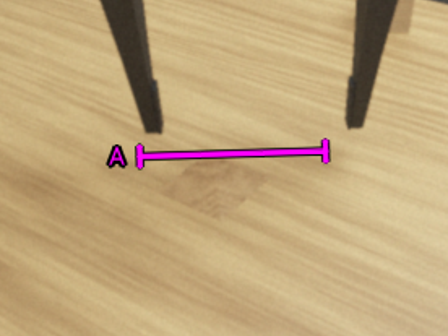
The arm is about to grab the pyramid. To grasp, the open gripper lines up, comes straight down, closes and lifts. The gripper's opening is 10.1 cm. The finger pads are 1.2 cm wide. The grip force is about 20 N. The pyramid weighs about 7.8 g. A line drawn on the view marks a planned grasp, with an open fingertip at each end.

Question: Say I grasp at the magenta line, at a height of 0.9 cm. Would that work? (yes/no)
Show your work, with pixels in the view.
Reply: Open fingertips: (139, 156) and (325, 151)
Way in: clear.
The fingers overlap it by 0.5 cm from their tips.
They meet a corner or a slope.
That's too steep for friction to hold.
Answer: no
